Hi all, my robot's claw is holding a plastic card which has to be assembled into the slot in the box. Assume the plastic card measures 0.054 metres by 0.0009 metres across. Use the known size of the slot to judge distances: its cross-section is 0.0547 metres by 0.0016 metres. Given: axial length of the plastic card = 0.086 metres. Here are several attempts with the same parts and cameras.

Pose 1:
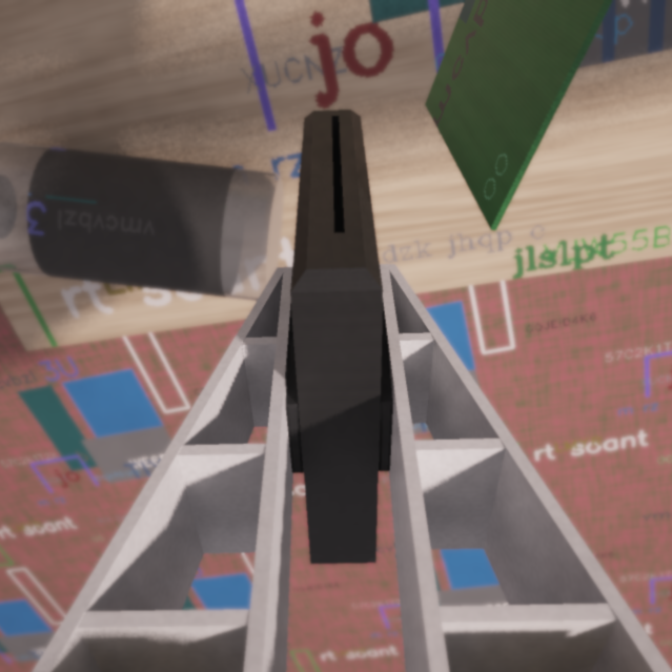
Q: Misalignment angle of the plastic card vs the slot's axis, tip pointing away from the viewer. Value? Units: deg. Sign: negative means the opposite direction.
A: -2

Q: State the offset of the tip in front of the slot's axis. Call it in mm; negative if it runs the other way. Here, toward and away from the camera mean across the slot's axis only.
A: 6

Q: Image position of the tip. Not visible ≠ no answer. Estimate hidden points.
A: (453, 157)

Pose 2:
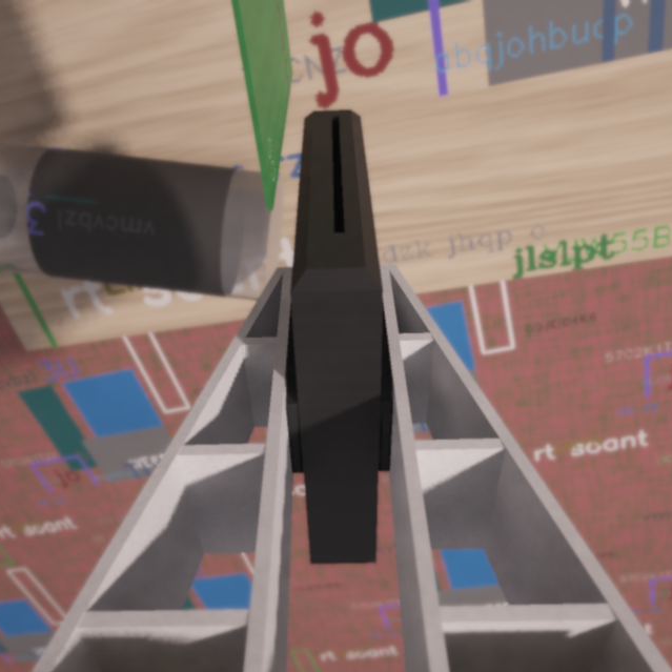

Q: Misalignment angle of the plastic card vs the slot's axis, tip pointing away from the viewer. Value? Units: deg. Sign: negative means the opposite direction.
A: 6

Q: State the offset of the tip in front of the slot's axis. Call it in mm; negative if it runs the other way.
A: -3

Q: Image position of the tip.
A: (282, 132)

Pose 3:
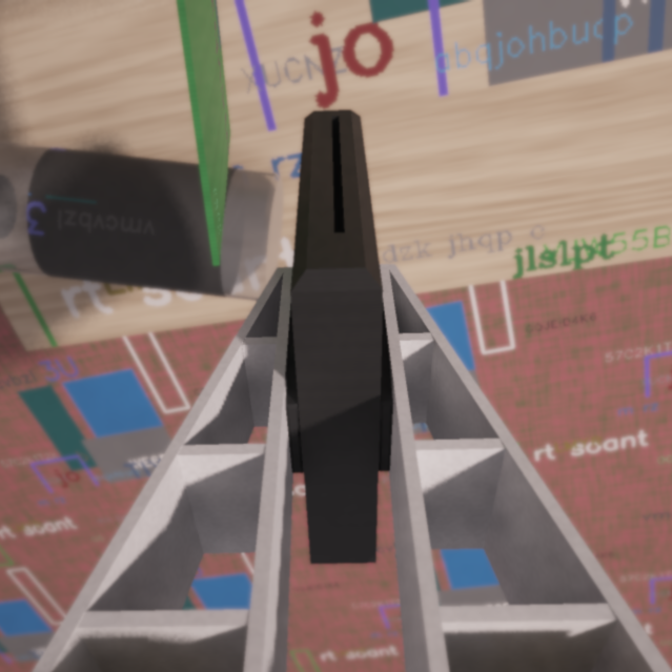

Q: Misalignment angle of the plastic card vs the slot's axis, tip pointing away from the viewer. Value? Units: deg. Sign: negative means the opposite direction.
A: 0

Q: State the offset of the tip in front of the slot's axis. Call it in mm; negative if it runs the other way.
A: 9

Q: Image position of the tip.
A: (223, 187)

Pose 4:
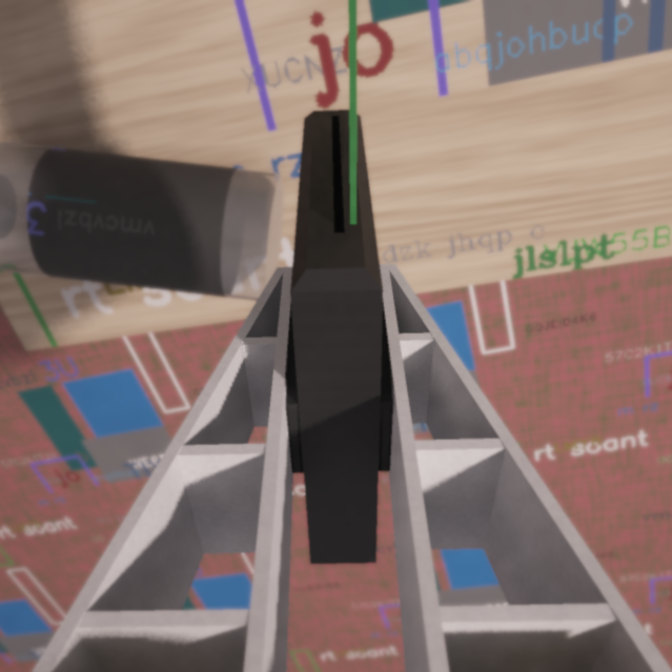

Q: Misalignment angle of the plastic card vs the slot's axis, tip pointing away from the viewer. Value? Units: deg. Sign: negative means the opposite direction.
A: 0

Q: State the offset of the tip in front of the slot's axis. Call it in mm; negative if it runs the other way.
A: 0

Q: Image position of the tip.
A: (354, 157)

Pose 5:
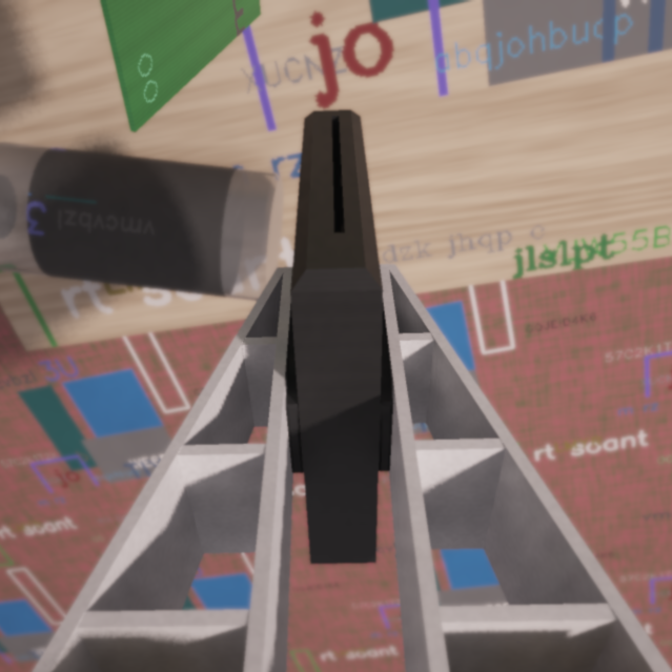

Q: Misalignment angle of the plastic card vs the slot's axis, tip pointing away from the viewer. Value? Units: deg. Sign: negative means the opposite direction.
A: 5

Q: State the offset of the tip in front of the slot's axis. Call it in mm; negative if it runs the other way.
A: -4

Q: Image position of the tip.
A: (206, 64)

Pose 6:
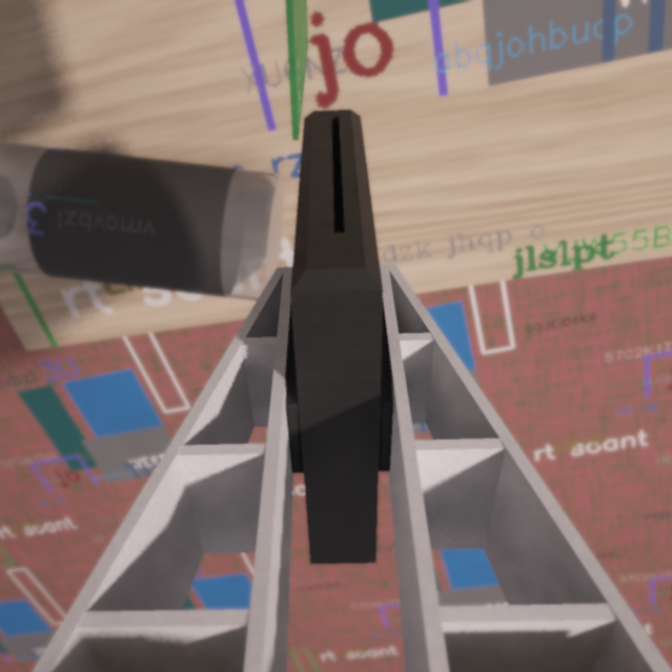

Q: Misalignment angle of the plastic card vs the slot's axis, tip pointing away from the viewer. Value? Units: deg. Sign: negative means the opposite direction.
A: 0

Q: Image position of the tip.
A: (302, 84)

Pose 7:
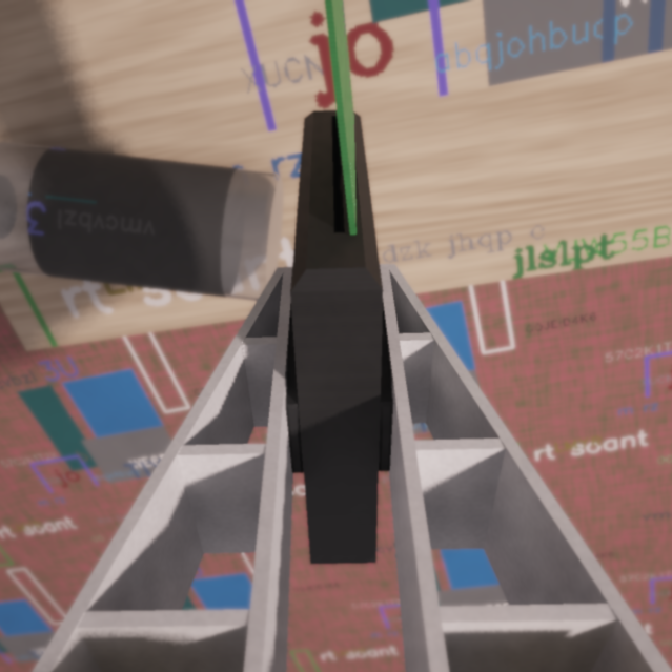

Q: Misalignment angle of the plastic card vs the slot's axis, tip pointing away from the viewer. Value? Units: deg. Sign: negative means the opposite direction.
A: 1

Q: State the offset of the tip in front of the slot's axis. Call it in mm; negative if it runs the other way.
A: 2

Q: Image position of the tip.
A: (352, 163)
